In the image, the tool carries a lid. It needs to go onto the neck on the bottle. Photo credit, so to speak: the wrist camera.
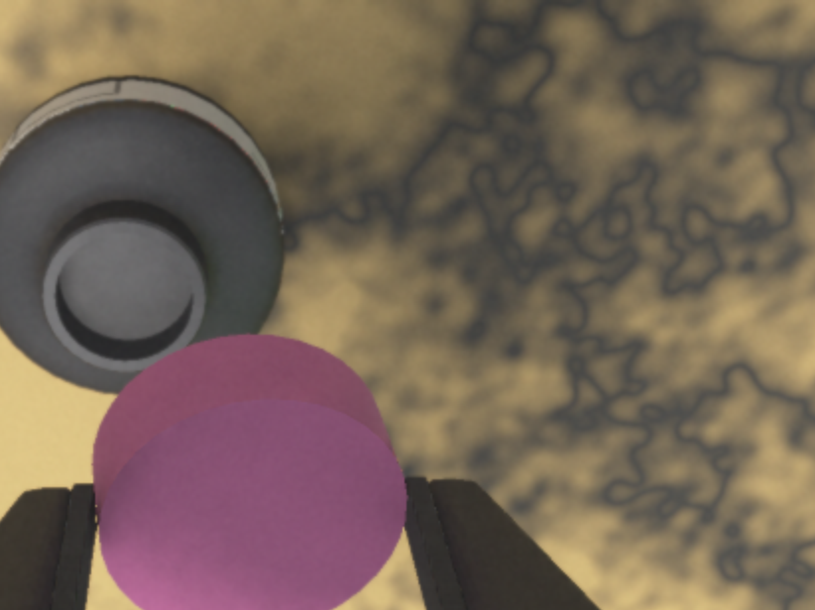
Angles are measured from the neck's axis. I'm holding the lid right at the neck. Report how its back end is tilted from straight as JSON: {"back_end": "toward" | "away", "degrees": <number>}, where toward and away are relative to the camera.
{"back_end": "away", "degrees": 8.1}
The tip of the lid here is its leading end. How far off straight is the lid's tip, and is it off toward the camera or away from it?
8.1°, toward the camera
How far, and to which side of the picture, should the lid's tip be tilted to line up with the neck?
7.4° to the right
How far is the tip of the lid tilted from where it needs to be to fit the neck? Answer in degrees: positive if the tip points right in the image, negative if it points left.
-7.4°
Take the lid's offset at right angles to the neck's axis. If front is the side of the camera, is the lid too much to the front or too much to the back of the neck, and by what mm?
Too much to the front, 19.3 mm.
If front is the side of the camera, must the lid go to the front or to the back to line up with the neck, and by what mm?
To the back, 19.3 mm.
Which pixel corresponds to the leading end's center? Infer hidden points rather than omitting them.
(238, 455)
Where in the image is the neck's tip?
(124, 298)
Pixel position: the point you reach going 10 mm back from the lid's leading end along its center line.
(251, 511)
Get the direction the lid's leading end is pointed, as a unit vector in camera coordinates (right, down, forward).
[-0.13, -0.62, 0.77]
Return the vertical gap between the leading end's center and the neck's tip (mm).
87.6
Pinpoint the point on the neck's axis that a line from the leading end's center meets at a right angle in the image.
(90, 585)
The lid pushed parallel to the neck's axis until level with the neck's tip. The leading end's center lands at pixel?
(226, 199)
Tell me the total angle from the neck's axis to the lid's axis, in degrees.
10.9
